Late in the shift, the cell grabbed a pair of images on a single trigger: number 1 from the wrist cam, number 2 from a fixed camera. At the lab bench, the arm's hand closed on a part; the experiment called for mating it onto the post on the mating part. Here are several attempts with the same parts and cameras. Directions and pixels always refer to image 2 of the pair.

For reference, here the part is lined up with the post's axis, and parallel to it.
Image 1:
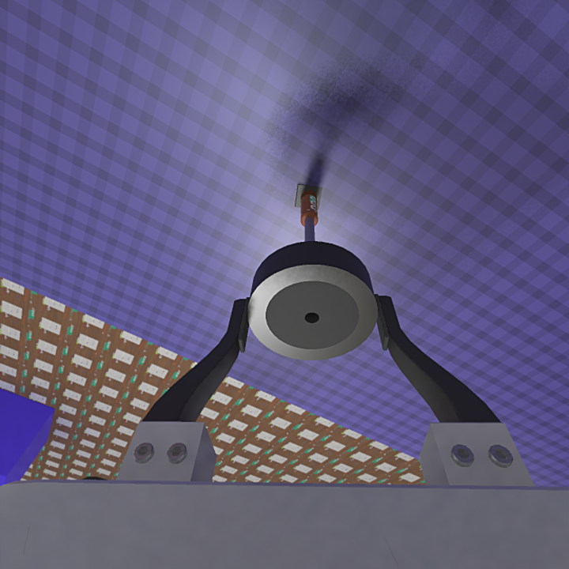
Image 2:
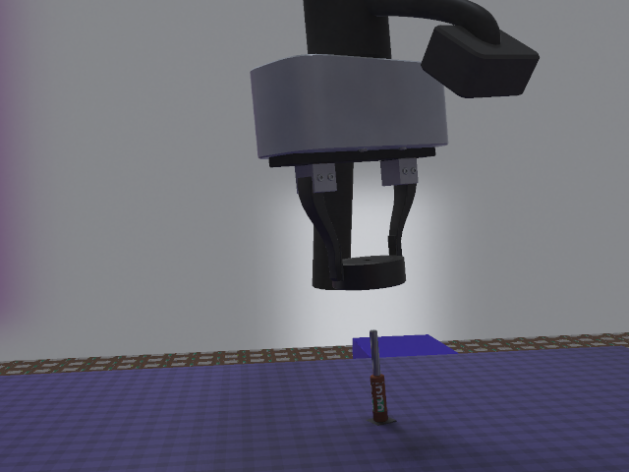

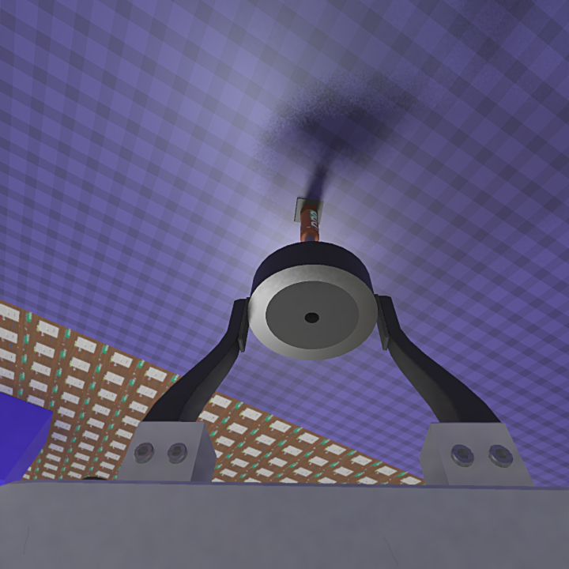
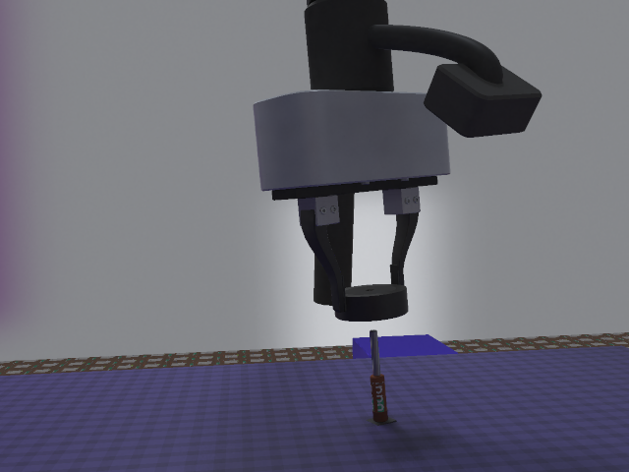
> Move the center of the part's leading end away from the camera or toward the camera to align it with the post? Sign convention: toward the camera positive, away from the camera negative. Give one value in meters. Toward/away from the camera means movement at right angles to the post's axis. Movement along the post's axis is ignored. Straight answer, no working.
+0.0001
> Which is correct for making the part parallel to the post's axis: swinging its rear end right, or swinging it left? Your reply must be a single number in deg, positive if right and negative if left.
0
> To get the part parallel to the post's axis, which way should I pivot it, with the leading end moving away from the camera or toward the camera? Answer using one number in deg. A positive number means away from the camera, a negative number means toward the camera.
0
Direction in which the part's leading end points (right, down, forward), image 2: [0.09, 0.99, 0.07]

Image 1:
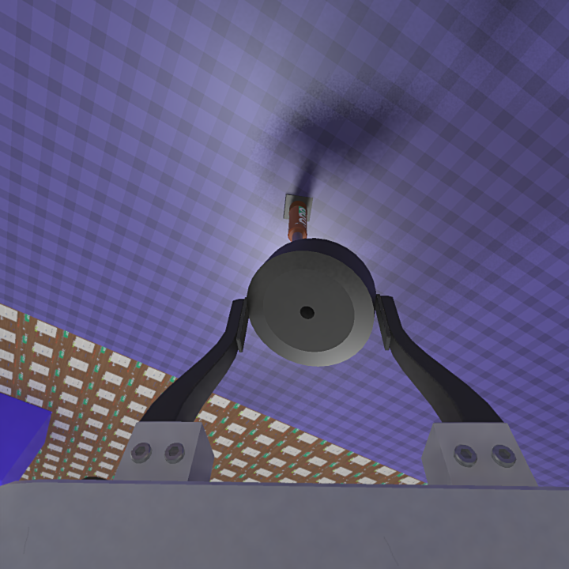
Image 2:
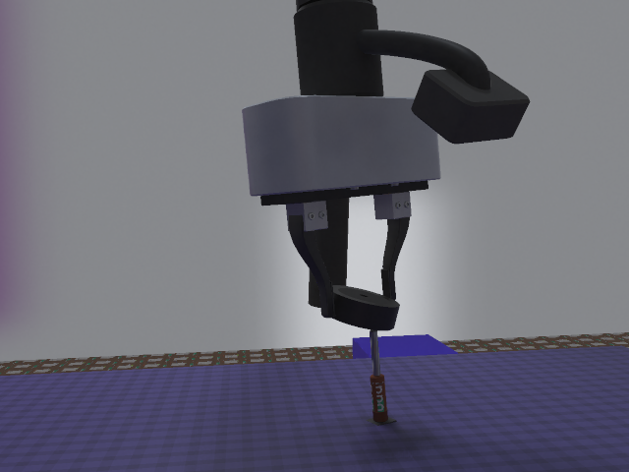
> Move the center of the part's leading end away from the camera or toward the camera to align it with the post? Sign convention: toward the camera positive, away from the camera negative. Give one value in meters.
-0.0014
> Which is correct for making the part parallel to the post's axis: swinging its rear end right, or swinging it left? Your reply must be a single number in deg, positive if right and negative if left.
-19
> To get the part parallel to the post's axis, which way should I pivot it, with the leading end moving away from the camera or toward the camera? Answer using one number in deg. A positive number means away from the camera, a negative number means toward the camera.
-1
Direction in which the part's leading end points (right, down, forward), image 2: [-0.23, 0.97, 0.10]

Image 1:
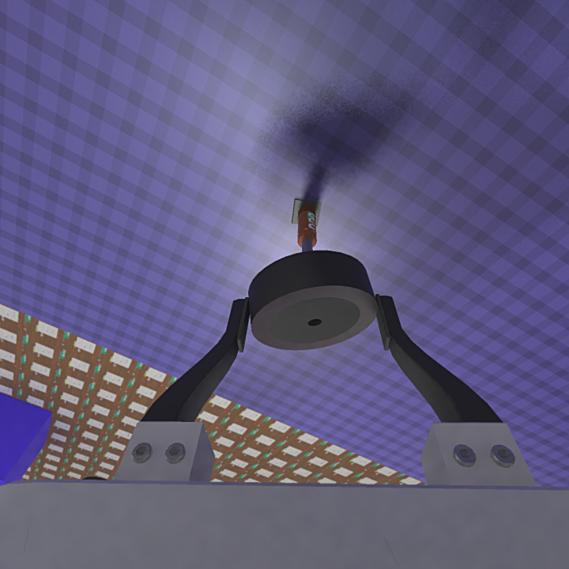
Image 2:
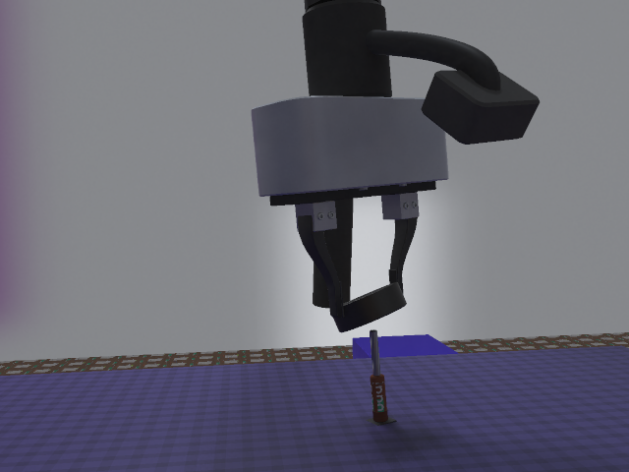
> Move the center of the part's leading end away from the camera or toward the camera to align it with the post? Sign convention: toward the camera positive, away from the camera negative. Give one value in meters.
-0.0008
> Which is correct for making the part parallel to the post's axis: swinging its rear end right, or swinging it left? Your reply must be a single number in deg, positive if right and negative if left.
+18
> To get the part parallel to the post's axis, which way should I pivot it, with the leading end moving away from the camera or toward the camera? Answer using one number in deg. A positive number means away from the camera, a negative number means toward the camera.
+7
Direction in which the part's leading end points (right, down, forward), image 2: [0.39, 0.92, -0.07]

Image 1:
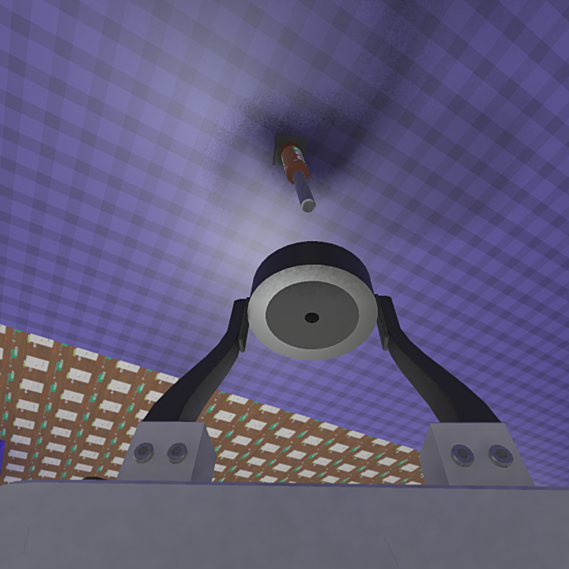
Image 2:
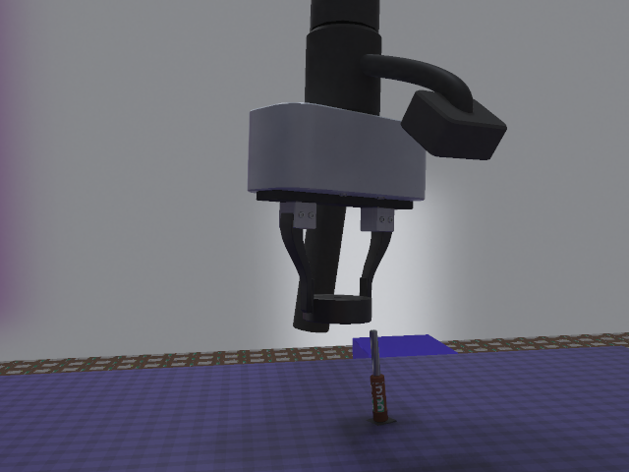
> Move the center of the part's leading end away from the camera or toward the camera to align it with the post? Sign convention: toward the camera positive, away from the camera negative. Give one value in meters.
+0.0262
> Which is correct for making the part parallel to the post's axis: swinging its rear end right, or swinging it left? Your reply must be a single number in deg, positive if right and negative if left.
-6
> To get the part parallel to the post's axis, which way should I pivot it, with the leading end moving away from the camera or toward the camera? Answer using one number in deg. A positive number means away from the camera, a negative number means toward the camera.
+5
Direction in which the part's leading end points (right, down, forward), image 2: [-0.03, 1.00, -0.01]

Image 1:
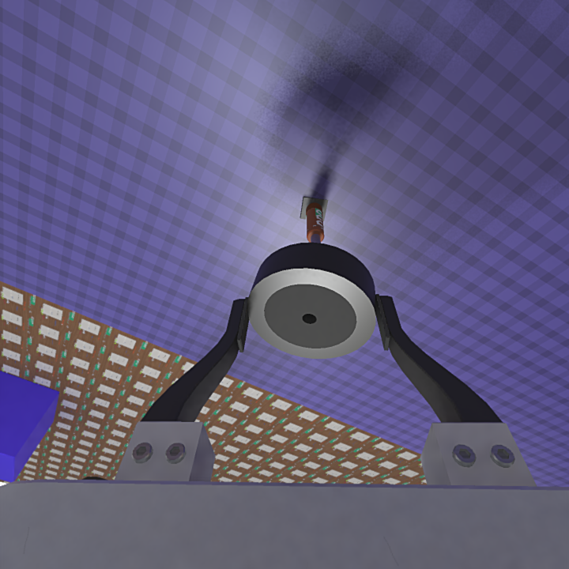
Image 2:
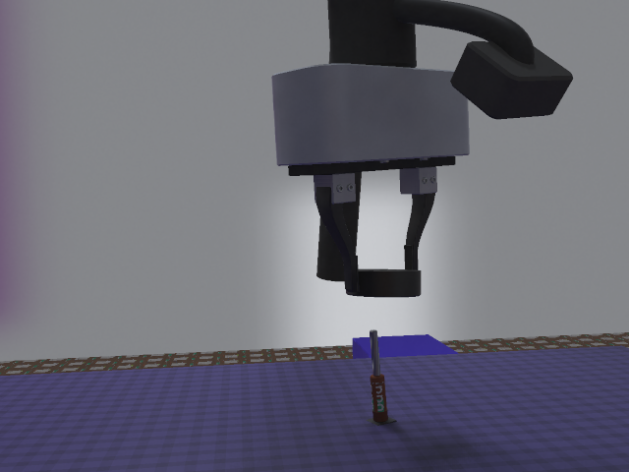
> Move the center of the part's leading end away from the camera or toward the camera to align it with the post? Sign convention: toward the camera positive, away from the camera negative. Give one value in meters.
-0.0058
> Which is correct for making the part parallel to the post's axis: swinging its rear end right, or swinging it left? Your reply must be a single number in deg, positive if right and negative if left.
-5
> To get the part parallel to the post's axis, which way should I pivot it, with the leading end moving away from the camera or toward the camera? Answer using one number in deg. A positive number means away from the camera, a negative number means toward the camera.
+6
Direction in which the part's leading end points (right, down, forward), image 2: [-0.01, 1.00, -0.02]
